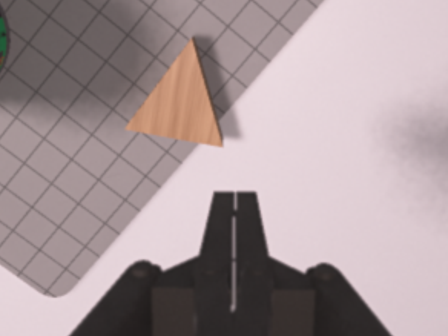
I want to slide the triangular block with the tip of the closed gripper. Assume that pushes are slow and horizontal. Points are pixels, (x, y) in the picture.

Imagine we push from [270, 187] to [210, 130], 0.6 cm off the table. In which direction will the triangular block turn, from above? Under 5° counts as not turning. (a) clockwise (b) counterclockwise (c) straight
c
